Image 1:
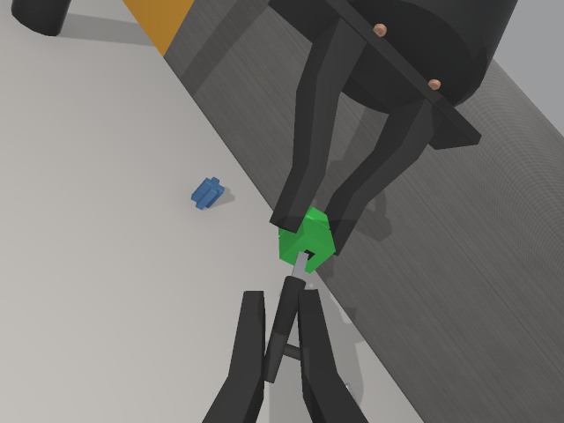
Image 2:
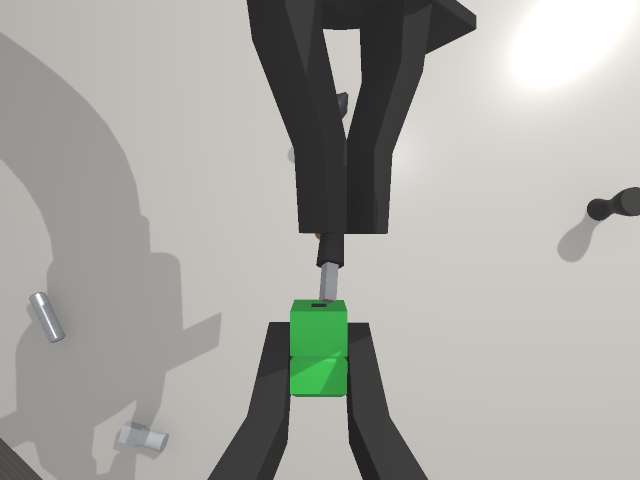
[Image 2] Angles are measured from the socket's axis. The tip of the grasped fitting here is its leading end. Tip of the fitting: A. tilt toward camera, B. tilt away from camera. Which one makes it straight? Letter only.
B
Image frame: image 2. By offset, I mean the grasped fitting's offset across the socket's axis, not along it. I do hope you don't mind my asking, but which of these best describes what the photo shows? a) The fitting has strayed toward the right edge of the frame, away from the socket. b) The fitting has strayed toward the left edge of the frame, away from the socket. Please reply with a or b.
a
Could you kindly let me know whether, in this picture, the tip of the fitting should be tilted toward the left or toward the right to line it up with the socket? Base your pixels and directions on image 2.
The tip should be tilted toward the right.
